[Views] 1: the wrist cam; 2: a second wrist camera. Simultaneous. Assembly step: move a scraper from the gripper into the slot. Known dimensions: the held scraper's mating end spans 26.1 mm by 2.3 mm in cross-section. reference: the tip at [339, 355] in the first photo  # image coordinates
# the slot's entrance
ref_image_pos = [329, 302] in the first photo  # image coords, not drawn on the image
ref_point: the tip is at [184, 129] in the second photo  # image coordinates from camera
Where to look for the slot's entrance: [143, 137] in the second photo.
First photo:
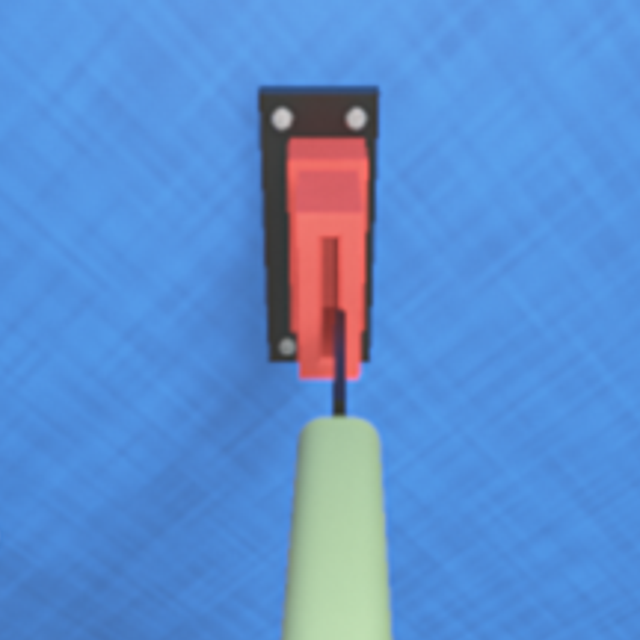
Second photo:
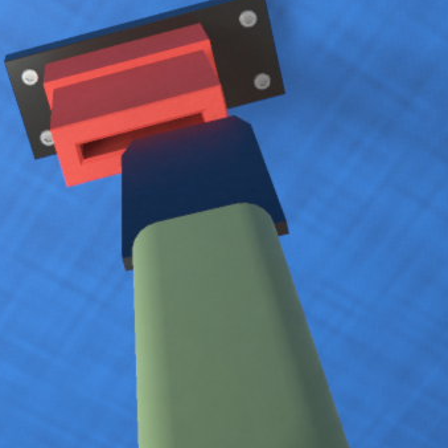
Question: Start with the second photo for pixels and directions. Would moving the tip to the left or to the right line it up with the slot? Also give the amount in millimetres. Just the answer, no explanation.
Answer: left, 8.7 mm

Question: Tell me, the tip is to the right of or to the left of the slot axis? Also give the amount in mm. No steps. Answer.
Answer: right, 8.7 mm

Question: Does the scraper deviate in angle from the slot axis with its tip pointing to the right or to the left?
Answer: right

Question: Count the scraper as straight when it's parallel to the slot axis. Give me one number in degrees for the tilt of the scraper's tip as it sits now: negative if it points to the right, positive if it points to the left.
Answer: -3°

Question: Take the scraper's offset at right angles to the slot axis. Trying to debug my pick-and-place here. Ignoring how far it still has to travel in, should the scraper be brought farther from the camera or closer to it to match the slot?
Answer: Farther

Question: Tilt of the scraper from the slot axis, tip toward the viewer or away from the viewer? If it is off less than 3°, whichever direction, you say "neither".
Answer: neither

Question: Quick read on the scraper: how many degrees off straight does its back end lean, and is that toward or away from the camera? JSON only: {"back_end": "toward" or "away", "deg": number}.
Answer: {"back_end": "away", "deg": 2}
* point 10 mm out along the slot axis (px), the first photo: [330, 322]
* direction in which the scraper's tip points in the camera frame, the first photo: [0.02, -0.59, 0.81]
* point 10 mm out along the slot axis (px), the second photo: [146, 154]
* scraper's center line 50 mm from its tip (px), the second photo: [206, 253]
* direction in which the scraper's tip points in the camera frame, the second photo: [0.00, -0.34, 0.94]
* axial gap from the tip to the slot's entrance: 7.7 mm
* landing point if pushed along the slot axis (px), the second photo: [180, 117]
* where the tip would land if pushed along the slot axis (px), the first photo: [338, 339]

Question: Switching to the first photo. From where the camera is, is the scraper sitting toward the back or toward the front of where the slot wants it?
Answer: back

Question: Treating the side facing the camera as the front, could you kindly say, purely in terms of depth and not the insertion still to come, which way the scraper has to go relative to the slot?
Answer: Toward the front
